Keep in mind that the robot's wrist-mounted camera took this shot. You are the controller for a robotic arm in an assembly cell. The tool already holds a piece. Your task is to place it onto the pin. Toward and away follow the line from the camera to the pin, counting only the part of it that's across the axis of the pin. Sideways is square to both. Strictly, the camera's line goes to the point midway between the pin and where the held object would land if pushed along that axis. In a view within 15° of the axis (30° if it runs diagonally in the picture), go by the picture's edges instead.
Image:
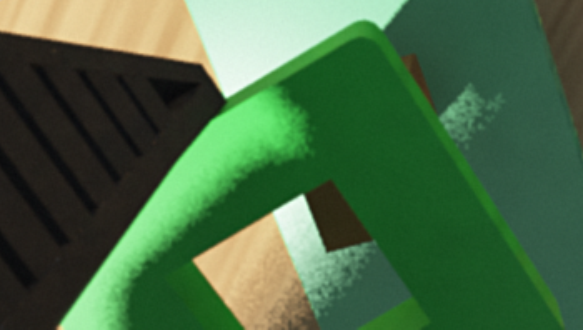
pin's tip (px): [354, 200]
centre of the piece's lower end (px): [307, 265]
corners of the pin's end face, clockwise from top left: [293, 171], [383, 146], [414, 230], [326, 253]
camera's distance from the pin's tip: 10.2 cm
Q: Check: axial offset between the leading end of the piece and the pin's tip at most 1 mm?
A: no
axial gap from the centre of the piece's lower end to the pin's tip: 11.4 mm
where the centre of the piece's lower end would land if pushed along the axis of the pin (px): [331, 206]
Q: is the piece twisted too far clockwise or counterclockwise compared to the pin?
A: counterclockwise
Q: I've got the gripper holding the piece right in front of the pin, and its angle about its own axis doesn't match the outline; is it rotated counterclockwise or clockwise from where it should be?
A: It's rotated 12.1° counterclockwise from where it should be.
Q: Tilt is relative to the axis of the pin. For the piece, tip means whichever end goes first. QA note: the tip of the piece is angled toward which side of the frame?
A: Left
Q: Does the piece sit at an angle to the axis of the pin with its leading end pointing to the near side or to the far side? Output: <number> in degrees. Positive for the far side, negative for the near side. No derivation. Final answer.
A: +4.4
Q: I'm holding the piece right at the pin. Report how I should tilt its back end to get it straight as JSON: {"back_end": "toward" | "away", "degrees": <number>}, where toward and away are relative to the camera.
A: {"back_end": "away", "degrees": 4.4}
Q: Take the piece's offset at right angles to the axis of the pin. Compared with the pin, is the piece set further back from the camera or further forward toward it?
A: Further back
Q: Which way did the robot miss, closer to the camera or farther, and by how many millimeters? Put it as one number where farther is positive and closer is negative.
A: +1.7 mm
